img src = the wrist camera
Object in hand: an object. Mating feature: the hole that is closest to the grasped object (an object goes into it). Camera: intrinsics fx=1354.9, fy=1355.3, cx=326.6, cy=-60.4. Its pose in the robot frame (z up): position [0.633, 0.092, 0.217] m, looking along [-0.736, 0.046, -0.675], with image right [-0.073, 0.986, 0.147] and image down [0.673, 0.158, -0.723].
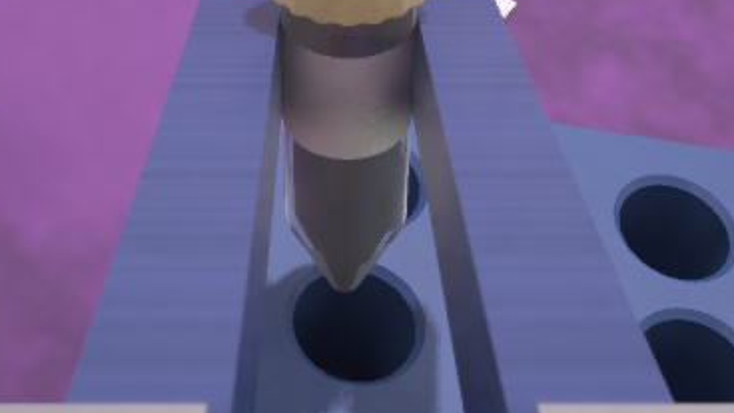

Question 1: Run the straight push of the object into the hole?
Not yet. Tilt the object's back end 10° to the right and 4° nearer to the camera, pivoting on its tip. Shift the object 3 mm to the right and 3 mm nearer to the camera. Then slide it straight in.
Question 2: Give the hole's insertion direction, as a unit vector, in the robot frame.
[0.00, 0.00, -1.00]
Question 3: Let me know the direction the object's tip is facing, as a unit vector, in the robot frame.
[0.10, 0.15, -0.98]
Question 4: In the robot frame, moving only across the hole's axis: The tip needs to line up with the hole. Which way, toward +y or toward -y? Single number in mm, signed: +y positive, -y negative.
2
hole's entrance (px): x=355, y=319
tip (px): x=344, y=280
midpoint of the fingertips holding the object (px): x=346, y=48
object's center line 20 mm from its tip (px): x=346, y=177
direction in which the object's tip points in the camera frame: [0.00, 0.80, 0.59]
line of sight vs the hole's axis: 33°
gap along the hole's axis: 4 mm
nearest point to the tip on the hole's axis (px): x=360, y=304
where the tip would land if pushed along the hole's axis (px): x=340, y=295
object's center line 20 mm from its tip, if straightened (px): x=369, y=193
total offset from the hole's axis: 4 mm
